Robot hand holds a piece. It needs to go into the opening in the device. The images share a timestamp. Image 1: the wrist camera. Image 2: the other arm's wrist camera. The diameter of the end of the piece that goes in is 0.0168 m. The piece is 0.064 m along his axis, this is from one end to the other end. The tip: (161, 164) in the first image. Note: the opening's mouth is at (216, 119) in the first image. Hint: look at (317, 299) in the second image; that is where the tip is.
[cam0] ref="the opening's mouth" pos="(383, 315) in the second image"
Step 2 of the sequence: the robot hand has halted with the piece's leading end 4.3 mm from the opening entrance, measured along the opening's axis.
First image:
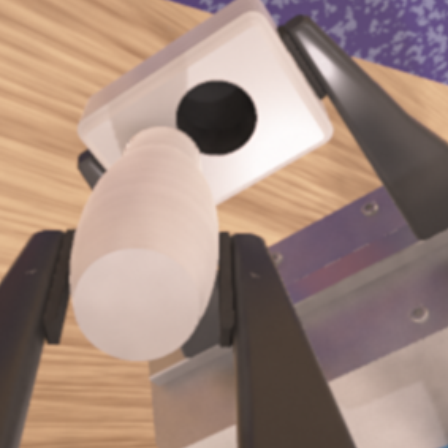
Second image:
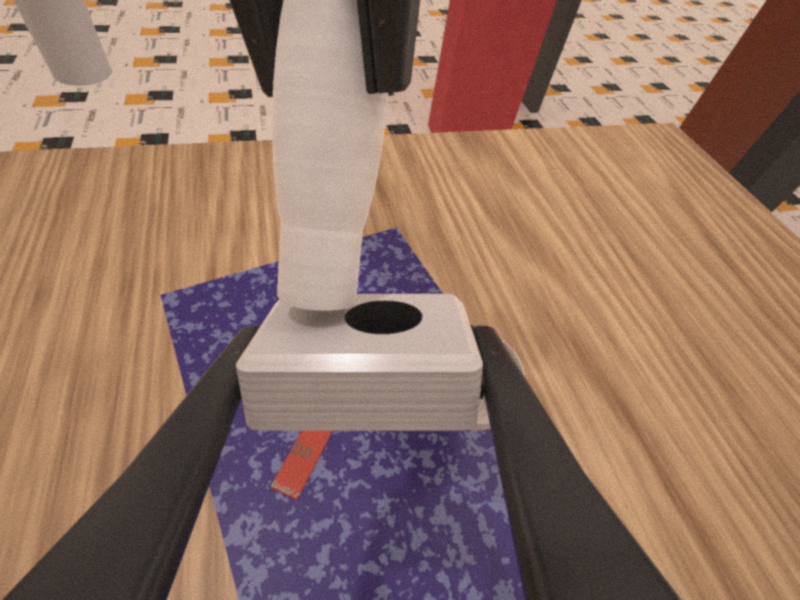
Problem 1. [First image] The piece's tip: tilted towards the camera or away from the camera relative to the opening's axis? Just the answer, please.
Away
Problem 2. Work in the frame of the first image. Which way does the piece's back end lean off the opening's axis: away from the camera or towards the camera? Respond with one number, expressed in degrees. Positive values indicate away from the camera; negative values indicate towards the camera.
-11
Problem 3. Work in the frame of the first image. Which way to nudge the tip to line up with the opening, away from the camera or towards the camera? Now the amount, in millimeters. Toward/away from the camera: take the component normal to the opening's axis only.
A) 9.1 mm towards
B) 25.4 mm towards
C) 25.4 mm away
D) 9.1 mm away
A
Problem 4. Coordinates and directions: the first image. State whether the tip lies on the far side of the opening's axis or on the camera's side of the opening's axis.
Far side
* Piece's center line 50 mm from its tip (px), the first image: (144, 261)
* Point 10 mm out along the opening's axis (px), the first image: (217, 139)
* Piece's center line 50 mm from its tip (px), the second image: (335, 44)
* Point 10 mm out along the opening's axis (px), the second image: (383, 273)
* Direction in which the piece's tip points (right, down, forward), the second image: [-0.12, 0.96, 0.25]
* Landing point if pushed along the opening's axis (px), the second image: (318, 317)
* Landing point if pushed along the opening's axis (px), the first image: (162, 155)
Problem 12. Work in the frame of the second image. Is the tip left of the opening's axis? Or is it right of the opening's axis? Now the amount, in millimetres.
Left, 14.4 mm
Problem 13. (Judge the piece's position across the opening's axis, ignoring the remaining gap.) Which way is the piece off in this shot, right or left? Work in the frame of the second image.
It's off to the left.
